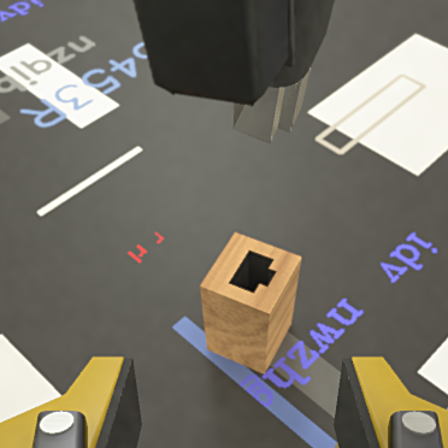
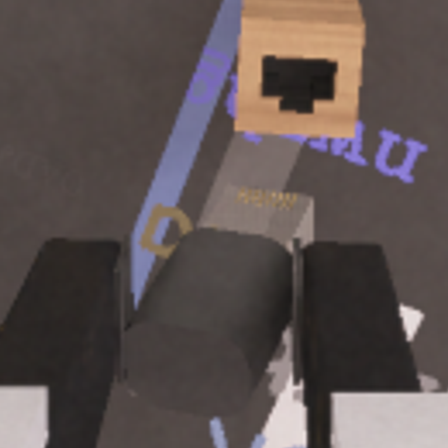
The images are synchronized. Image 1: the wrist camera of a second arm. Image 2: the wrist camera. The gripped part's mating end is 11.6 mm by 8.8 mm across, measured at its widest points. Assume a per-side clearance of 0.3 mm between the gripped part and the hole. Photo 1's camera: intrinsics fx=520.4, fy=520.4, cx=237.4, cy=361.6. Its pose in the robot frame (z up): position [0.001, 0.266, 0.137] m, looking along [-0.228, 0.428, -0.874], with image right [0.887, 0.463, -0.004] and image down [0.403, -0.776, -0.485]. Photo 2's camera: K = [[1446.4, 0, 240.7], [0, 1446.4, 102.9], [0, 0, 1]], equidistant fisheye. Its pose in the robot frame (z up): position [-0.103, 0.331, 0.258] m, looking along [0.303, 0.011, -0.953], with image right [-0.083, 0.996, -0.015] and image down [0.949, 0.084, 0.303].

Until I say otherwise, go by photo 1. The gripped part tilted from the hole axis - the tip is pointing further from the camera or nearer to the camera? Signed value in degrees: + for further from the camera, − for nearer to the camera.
18.5
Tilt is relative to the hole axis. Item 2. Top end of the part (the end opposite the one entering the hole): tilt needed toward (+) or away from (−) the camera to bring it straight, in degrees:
-18.5°
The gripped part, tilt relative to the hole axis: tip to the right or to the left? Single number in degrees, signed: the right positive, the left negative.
-3.3
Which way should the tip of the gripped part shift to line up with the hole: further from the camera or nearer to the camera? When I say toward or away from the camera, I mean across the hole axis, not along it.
further
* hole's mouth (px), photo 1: [251, 271]
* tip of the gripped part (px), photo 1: [265, 108]
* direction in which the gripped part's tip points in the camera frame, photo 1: [-0.04, 0.18, 0.98]
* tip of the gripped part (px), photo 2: [271, 211]
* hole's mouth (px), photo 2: [298, 78]
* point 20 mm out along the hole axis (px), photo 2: [302, 117]
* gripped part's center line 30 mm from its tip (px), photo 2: [199, 342]
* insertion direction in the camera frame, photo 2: [0.01, -0.30, 0.95]
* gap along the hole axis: 50 mm
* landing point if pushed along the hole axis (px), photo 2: [270, 98]
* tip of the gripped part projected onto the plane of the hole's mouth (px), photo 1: [256, 288]
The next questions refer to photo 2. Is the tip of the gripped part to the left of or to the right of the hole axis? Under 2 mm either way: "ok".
left
